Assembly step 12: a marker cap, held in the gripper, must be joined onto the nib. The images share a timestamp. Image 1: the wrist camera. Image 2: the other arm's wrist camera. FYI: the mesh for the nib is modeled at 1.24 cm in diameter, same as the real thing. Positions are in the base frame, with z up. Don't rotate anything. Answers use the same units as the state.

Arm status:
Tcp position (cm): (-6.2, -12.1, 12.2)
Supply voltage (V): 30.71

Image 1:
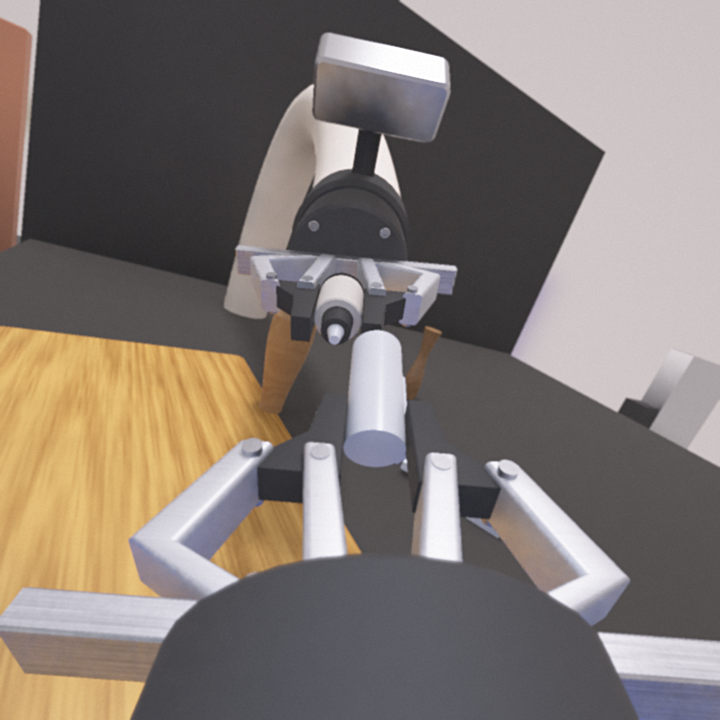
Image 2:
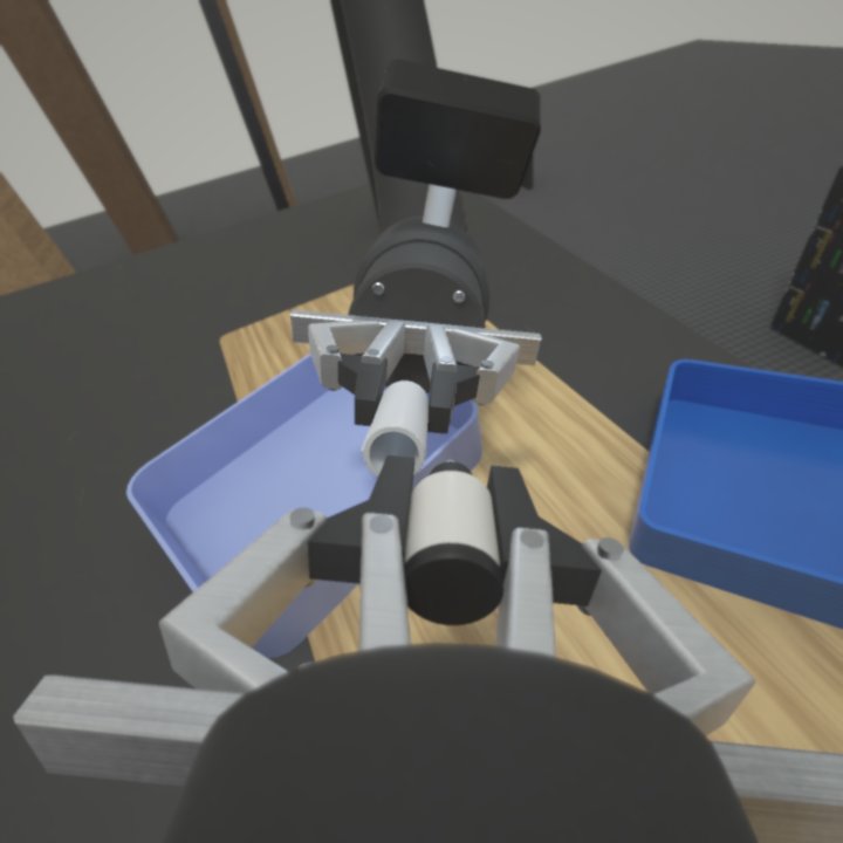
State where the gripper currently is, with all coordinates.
(-6.2, -12.1, 12.2)
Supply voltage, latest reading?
30.71 V
